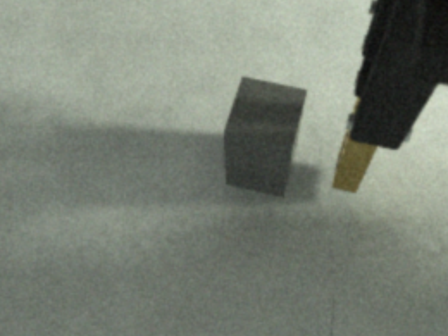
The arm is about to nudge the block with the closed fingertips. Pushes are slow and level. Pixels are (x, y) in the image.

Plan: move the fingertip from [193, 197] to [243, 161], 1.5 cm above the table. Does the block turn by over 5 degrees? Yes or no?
Yes
